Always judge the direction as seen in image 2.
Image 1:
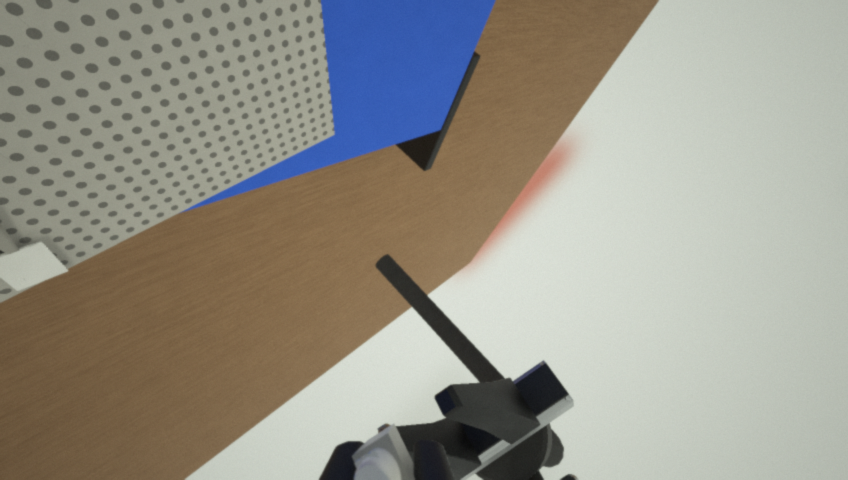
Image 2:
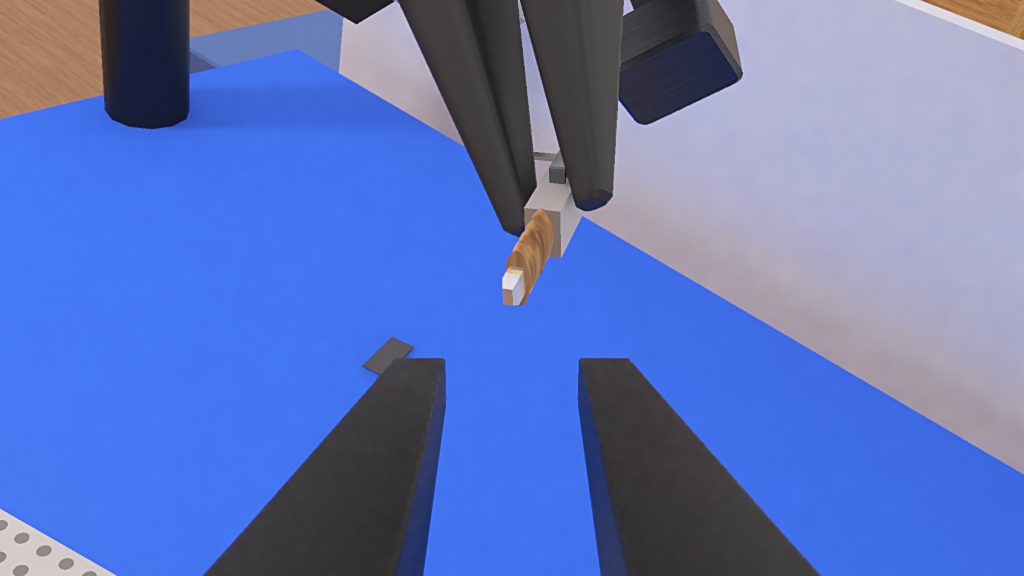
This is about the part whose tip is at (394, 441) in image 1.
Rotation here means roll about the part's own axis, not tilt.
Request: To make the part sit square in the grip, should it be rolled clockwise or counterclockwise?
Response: Counterclockwise
